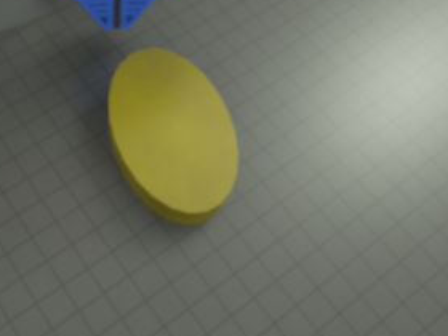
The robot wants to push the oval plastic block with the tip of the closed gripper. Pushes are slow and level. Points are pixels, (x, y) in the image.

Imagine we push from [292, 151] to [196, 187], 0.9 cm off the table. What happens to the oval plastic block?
It slides, and turns clockwise by about 30° (seen from above).

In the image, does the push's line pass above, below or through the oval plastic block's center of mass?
Below it

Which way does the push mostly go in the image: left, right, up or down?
left
